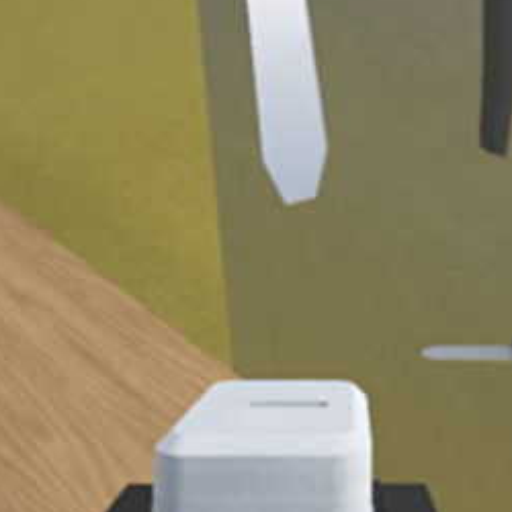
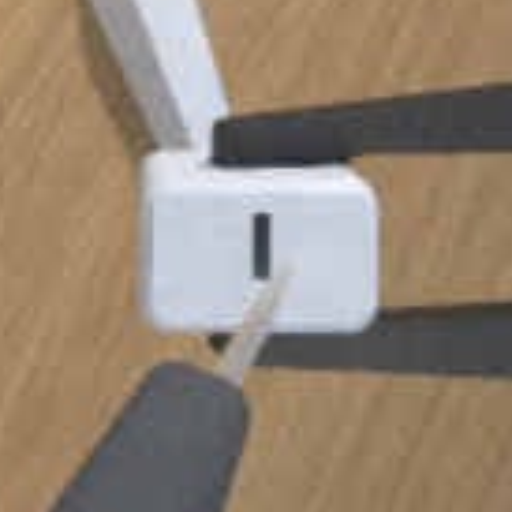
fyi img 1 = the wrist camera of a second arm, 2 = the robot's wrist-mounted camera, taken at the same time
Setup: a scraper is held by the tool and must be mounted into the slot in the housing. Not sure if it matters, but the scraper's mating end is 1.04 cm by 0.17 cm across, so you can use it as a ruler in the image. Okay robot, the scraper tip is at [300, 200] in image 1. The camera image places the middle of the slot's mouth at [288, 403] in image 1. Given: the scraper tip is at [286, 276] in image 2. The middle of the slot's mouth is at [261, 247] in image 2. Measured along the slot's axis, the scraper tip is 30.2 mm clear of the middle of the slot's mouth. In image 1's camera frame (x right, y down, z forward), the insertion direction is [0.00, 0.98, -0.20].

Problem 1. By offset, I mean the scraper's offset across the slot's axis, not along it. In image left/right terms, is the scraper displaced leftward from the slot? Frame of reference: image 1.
No
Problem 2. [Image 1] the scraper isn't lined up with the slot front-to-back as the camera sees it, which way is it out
forward, toward the camera
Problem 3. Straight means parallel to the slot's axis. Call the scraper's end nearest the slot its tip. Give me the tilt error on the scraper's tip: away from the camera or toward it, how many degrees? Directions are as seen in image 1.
Toward the camera, 19°
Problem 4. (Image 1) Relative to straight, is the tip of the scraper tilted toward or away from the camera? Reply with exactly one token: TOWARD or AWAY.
TOWARD
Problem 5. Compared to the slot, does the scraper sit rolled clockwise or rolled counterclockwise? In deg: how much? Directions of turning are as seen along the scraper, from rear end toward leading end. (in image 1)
16° clockwise
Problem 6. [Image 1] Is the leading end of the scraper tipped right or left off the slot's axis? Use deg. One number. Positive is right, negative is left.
7
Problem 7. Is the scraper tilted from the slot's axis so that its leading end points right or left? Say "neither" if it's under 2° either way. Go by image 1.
Right
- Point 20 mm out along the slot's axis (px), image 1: [289, 267]
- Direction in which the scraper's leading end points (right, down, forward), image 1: [0.14, 0.86, -0.49]
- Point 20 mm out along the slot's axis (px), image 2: [273, 271]
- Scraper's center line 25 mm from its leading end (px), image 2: [250, 337]
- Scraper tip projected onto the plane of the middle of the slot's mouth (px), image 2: [266, 238]
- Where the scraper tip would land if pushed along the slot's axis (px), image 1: [298, 405]
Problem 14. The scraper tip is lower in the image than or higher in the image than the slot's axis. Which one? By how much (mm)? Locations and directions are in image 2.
2 mm higher
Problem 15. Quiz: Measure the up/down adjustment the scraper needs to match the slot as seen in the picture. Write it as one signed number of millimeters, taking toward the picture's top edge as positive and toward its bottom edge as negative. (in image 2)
-2 mm
